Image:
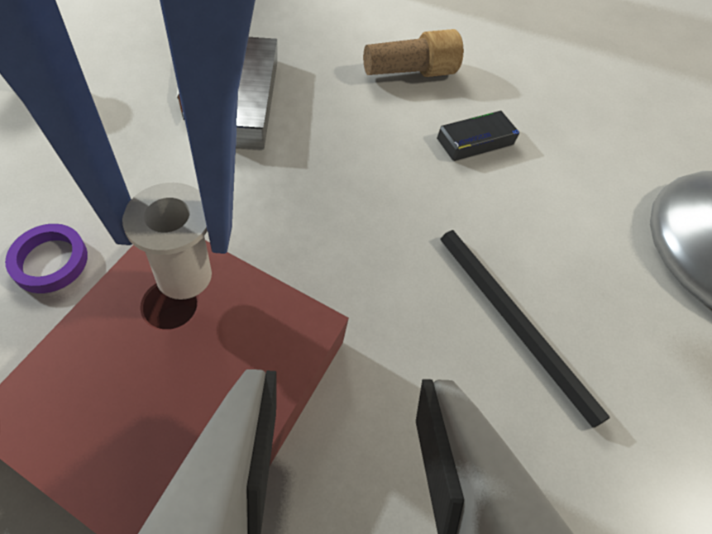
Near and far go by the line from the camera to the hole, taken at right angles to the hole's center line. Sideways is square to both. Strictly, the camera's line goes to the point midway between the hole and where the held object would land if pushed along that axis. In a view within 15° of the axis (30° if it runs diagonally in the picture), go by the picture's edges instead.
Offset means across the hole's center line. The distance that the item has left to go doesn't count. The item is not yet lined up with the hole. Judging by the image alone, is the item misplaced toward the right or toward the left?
Toward the right
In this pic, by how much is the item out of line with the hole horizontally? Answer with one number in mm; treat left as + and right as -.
-7 mm
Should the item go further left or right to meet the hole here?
left
